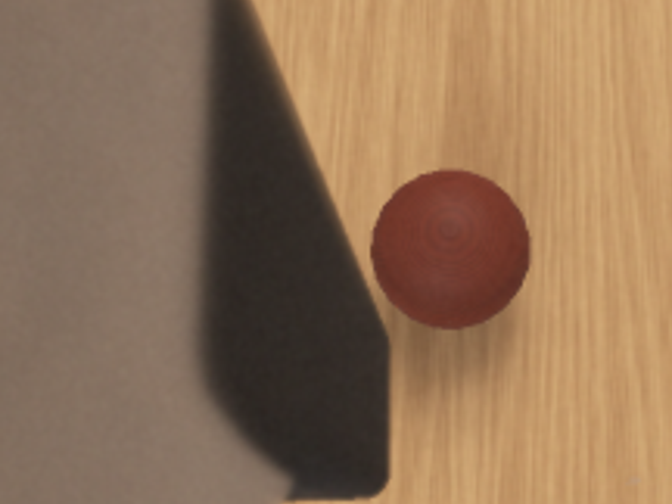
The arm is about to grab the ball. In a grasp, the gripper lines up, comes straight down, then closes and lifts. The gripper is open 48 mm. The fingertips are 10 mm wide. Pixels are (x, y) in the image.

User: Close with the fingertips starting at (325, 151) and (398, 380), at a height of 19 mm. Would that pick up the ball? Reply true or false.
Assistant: false
